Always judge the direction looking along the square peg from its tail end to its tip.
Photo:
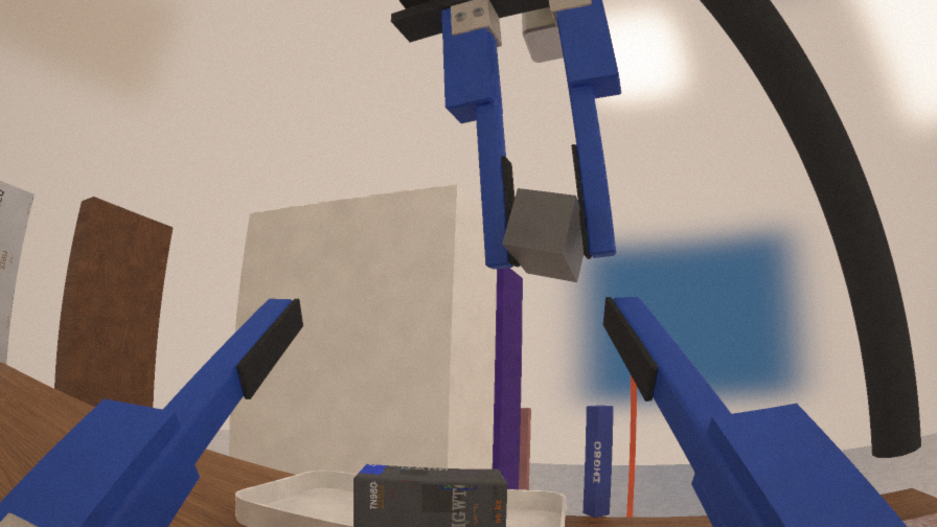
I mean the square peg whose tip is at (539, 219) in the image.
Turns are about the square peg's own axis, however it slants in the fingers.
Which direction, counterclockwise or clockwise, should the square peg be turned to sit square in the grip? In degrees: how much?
16° clockwise

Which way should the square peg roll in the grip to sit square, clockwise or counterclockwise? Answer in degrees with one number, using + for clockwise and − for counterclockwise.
16
